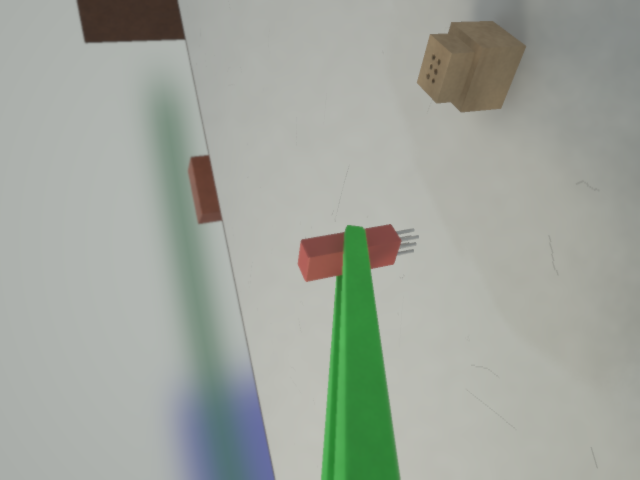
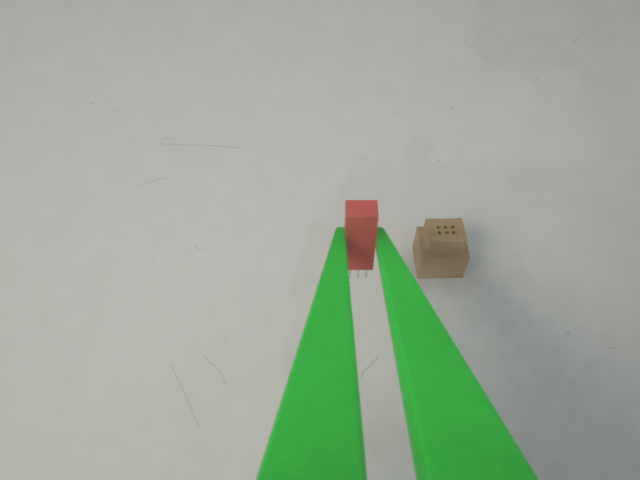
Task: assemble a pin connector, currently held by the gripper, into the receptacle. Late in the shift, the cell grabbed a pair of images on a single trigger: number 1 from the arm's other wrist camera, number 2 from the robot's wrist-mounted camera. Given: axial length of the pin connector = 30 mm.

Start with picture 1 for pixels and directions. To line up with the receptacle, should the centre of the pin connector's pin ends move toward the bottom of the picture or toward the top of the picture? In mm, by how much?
Up, 42.1 mm

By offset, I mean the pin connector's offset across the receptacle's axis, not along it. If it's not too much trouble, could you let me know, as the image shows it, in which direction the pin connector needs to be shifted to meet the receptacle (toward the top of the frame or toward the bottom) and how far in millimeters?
Toward the top of the frame, 42.1 mm

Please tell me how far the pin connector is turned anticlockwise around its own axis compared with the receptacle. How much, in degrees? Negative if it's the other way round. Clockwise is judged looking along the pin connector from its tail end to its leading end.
-1

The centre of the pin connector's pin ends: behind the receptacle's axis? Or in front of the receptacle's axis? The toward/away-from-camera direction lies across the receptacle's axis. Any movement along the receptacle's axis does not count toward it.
Behind

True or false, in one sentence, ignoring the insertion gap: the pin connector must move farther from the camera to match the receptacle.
False, it must not move farther from the camera.
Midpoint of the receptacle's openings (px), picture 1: (433, 69)
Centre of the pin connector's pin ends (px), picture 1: (413, 240)
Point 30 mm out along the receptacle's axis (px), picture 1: (322, 75)
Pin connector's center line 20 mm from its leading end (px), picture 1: (341, 253)
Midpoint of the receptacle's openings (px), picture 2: (446, 229)
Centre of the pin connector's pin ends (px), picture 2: (357, 273)
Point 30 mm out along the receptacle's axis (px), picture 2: (464, 167)
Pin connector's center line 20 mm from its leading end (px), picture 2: (360, 231)
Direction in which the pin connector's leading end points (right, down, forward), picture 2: [0.01, 0.63, 0.77]
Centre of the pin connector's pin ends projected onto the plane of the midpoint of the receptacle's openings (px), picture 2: (355, 290)
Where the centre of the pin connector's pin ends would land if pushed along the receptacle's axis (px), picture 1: (445, 234)
